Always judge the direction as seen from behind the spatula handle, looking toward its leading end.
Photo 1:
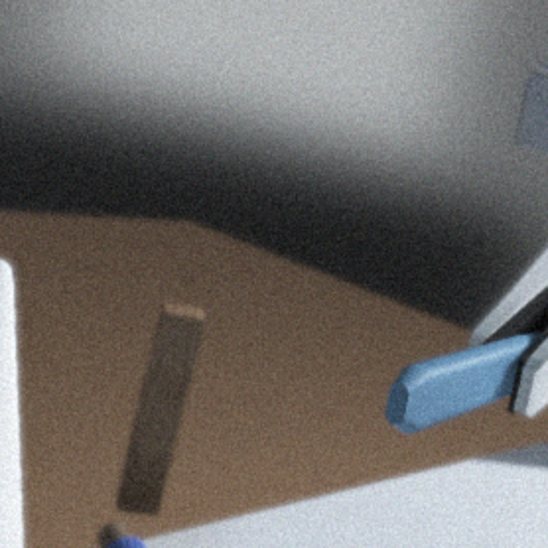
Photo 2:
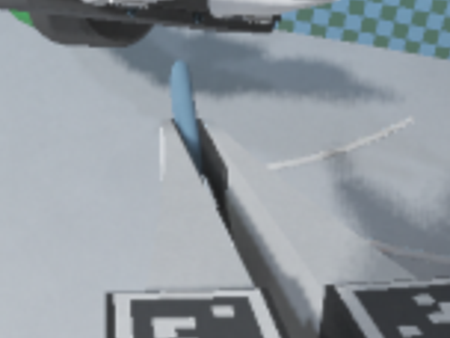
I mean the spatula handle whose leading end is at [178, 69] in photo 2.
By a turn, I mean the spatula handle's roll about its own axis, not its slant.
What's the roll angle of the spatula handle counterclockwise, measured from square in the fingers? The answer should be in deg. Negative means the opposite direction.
-9
